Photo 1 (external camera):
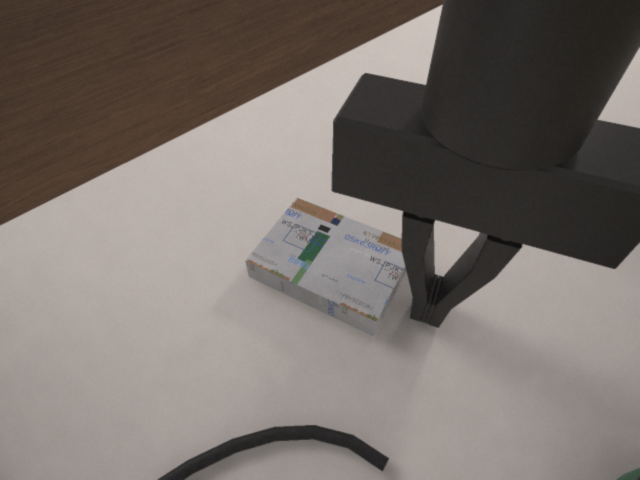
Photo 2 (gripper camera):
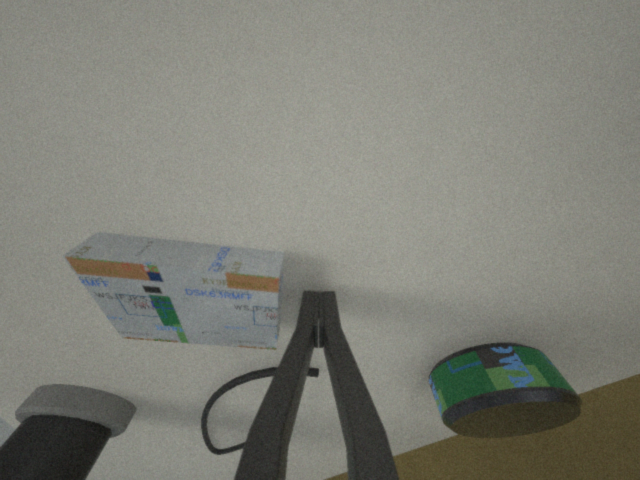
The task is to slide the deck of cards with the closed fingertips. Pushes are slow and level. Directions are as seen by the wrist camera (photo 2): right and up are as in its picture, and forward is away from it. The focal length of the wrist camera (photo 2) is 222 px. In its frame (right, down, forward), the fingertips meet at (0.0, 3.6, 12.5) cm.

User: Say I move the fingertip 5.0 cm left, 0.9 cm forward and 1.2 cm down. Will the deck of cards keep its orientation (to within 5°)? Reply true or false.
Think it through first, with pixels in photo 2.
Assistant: The push goes from (319, 303) to (237, 319).
In photo 2, it goes mostly left.
The center of mass is at (197, 298). Projected to the push's height, it's at (201, 291).
The push's line passes below the center of mass.
Pushing left, below the center of mass, turns it clockwise.
Answer: false
